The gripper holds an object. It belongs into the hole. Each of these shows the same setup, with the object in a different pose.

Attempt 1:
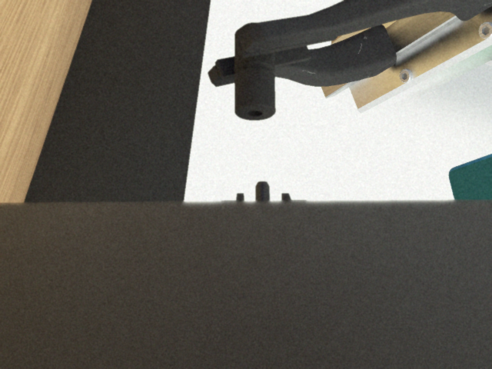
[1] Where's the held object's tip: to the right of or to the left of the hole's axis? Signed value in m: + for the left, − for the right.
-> -0.0016

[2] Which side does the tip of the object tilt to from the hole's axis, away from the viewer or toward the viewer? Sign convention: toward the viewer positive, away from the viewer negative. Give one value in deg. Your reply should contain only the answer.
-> 0.0

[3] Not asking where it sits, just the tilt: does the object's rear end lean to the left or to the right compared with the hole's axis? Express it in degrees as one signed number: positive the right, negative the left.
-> 0.0

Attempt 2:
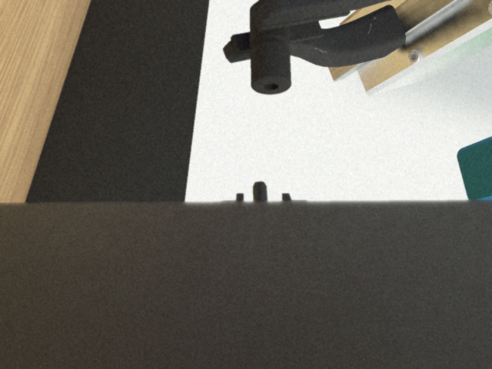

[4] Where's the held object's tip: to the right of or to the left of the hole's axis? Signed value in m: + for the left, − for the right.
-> 0.0036

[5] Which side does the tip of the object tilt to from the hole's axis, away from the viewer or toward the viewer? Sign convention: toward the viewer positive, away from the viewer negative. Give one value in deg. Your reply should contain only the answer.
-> 1.7

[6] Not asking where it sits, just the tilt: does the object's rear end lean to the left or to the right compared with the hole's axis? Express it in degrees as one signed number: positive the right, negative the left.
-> 1.9
